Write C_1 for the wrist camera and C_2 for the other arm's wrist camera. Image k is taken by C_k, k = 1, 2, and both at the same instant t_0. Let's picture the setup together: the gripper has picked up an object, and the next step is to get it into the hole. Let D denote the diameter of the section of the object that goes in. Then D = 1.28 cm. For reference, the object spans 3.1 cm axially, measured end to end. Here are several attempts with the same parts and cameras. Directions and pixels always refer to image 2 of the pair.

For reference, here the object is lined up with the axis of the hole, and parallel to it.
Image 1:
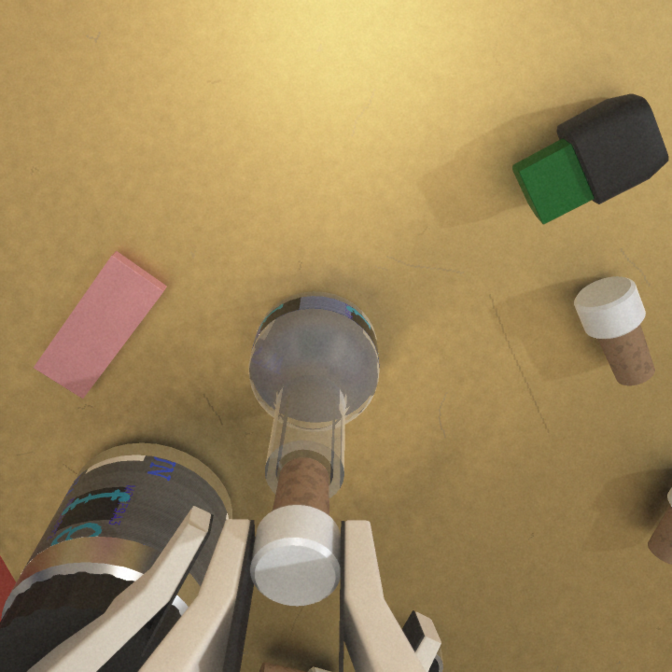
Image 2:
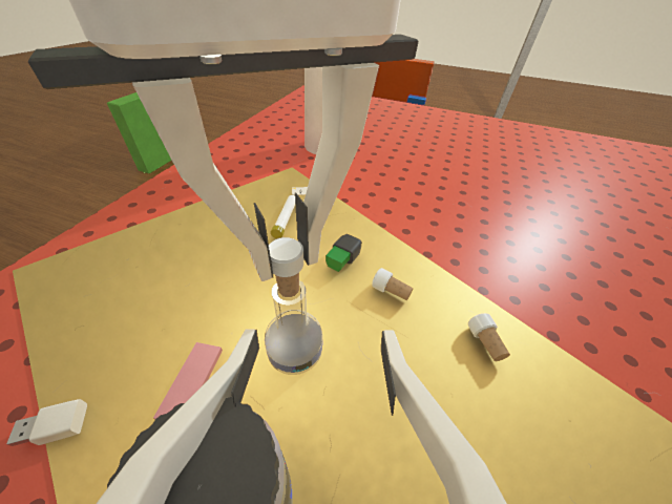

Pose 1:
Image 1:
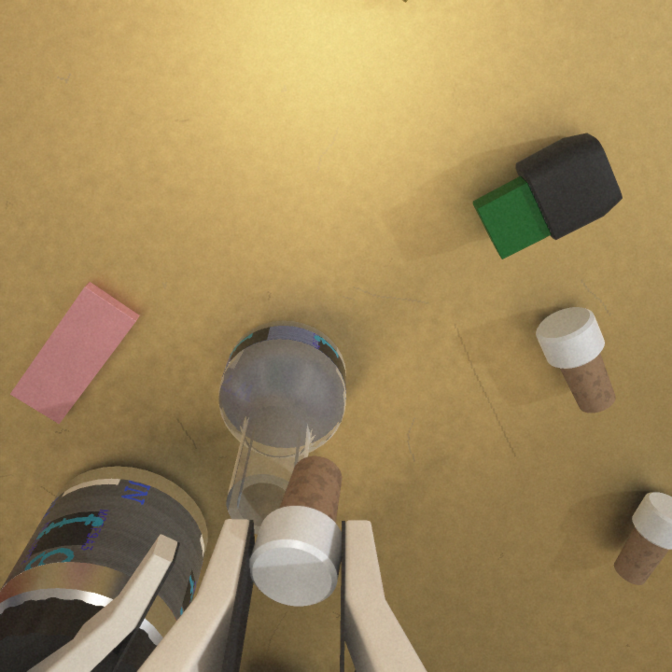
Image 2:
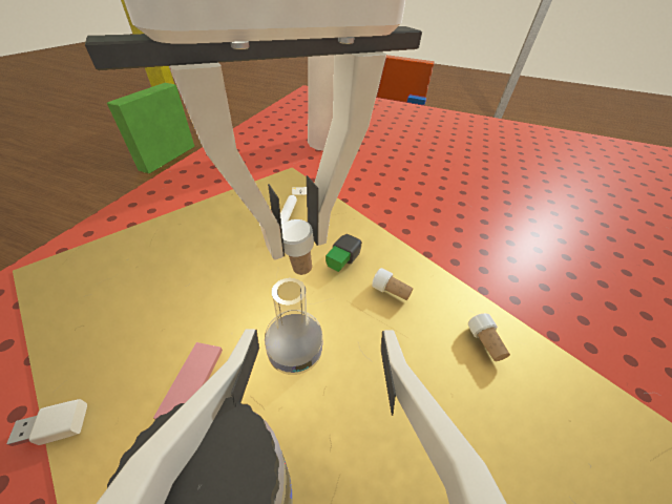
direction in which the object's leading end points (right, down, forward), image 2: [0.04, 0.64, 0.77]
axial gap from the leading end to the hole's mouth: 2.7 mm

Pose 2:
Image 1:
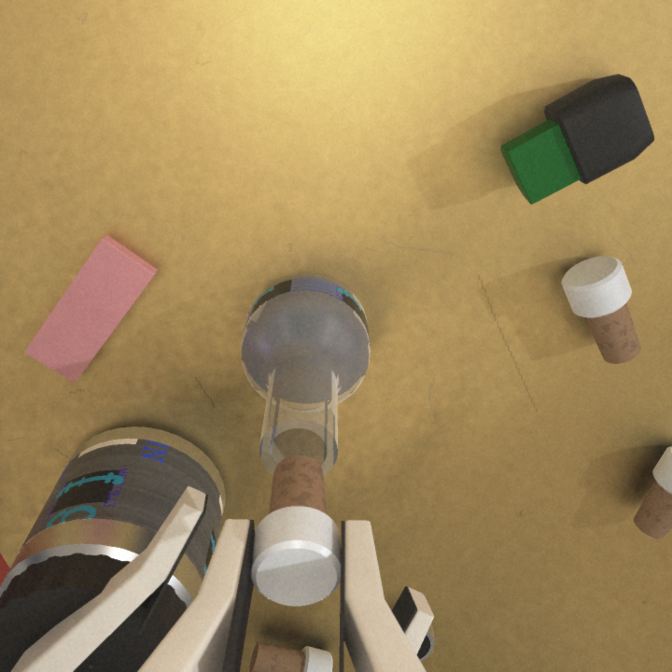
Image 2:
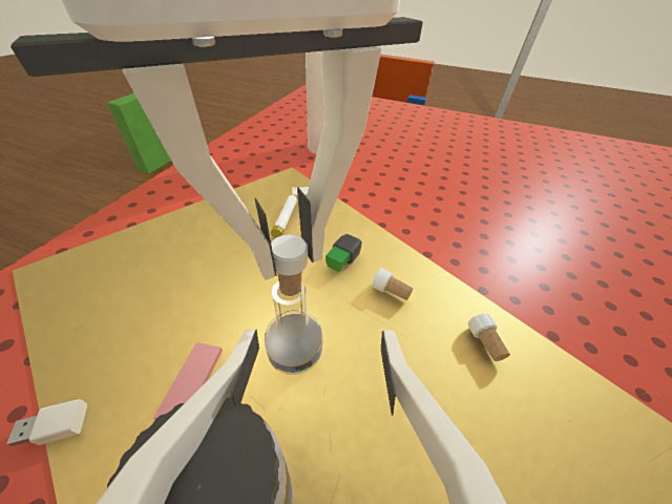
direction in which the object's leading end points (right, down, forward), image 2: [-0.08, 0.70, 0.71]
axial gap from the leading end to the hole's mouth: 5.8 mm
